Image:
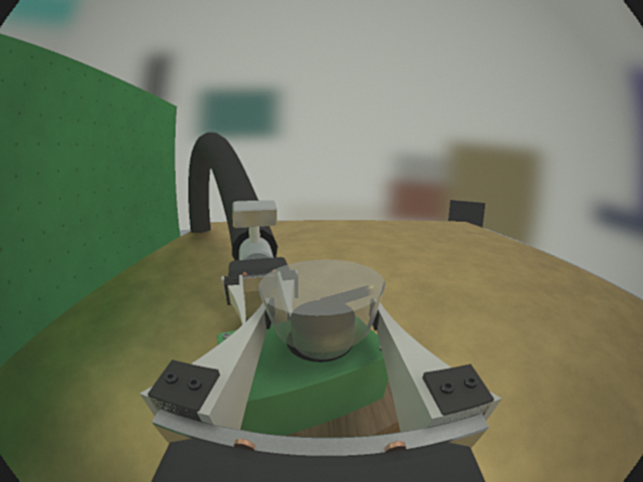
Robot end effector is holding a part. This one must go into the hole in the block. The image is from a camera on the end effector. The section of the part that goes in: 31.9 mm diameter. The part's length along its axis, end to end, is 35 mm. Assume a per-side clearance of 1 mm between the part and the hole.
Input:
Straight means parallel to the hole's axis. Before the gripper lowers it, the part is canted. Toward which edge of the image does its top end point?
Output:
Left
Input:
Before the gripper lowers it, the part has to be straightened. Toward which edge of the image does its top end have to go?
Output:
Right
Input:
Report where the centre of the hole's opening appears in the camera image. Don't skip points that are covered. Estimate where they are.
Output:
(319, 339)
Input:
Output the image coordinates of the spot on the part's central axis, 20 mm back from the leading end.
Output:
(322, 308)
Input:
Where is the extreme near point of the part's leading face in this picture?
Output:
(323, 359)
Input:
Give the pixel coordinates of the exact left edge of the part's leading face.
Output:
(294, 340)
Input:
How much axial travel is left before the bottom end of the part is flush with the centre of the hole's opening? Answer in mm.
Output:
0.8 mm
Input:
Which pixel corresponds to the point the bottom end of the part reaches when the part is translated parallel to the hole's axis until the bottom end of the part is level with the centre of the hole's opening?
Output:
(323, 341)
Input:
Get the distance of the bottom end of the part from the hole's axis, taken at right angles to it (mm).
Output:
2.4
